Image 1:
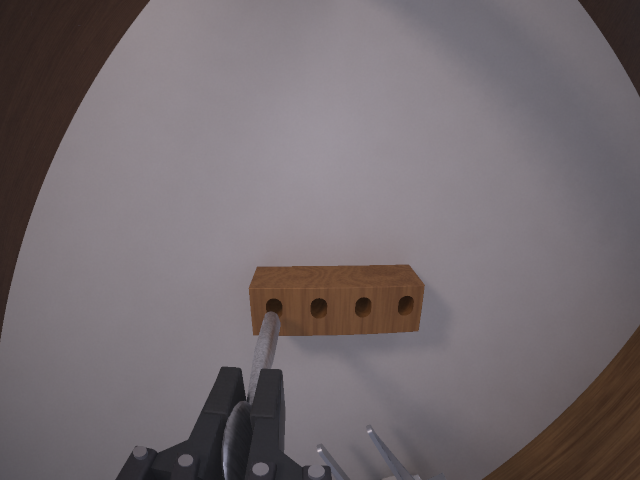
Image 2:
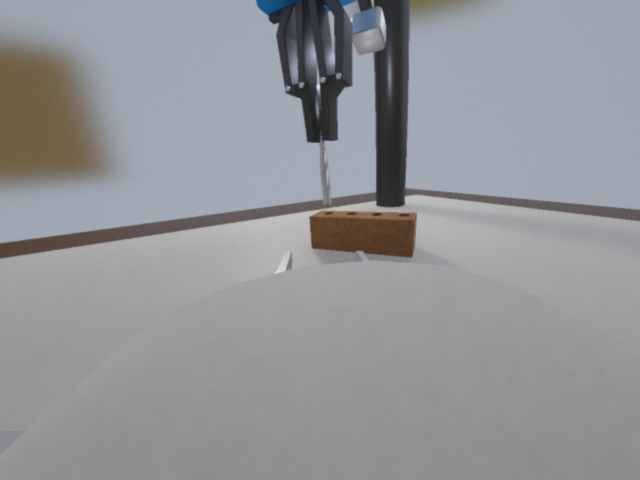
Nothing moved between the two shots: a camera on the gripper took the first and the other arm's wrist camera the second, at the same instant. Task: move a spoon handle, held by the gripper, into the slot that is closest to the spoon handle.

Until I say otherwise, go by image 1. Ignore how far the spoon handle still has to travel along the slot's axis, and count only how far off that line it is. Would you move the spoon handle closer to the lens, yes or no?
Yes
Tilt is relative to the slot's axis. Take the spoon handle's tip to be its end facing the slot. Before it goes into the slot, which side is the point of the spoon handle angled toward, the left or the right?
It's angled toward the right.
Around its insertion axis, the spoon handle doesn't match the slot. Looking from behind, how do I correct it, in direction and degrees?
Clockwise by 12°
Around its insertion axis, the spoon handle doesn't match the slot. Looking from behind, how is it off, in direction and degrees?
Counter-clockwise by 12°
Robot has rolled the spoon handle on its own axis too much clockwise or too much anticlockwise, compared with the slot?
anticlockwise
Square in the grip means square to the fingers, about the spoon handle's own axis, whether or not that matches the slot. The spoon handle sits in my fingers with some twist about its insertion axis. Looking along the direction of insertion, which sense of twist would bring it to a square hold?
Clockwise
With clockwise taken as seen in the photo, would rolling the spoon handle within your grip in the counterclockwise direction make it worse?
Yes
